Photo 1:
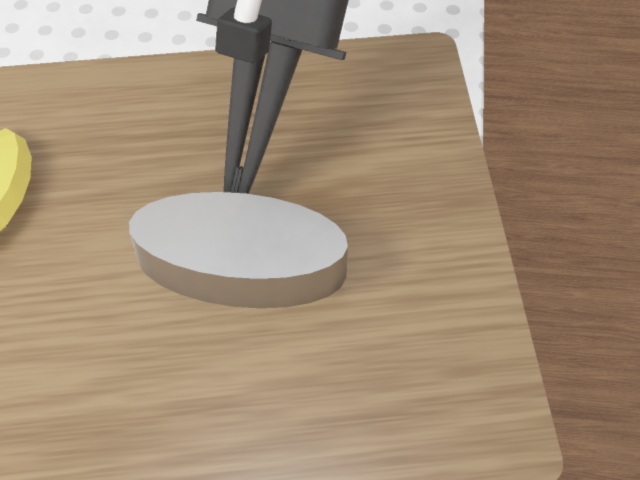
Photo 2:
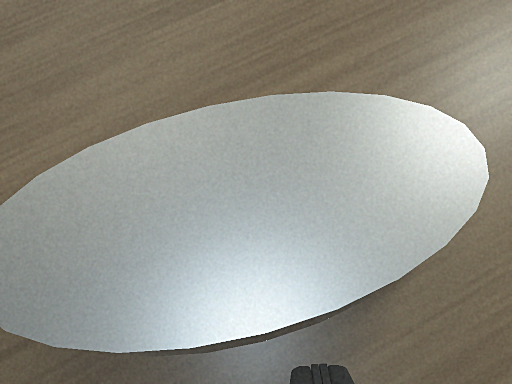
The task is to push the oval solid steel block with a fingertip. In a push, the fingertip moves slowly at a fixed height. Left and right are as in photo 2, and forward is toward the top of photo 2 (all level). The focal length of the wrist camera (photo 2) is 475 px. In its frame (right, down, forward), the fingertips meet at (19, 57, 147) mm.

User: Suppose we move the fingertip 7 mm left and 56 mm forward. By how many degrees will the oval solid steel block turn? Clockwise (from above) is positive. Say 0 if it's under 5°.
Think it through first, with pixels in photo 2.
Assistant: The push goes from (318, 375) to (289, 205).
In photo 2, it goes mostly up.
The center of mass is at (238, 228). Projected to the push's height, it's at (239, 232).
The push's line passes right of the center of mass.
Pushing up, right of the center of mass, turns it counterclockwise.
Answer: -25
